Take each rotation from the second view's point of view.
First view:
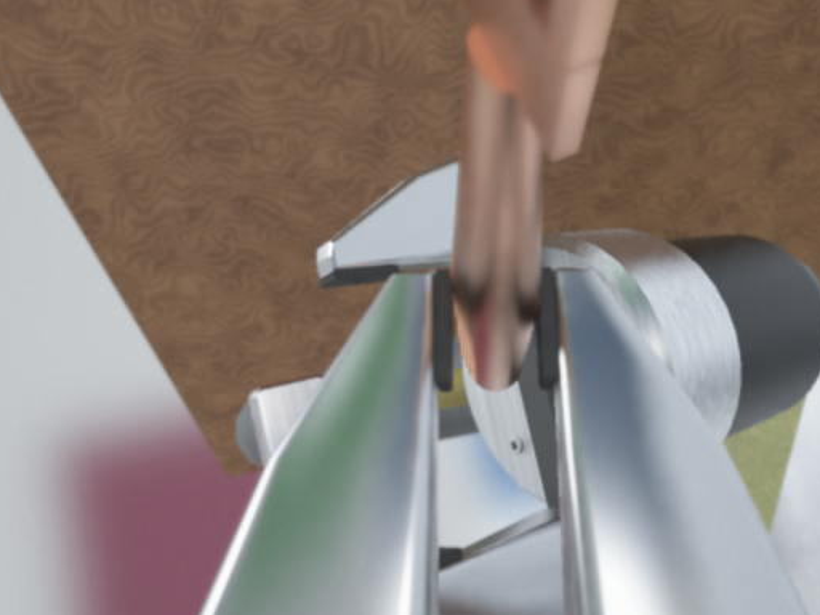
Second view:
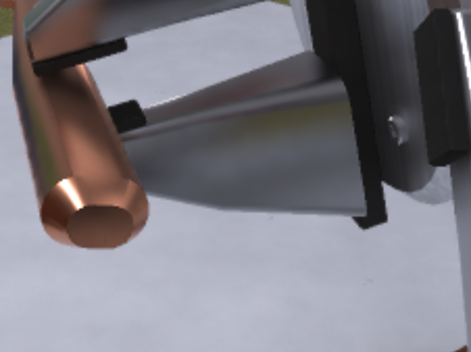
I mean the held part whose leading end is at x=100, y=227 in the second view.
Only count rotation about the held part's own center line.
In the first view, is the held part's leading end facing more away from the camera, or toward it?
away
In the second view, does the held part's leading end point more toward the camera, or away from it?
toward
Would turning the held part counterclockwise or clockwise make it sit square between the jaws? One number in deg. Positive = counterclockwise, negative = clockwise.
24
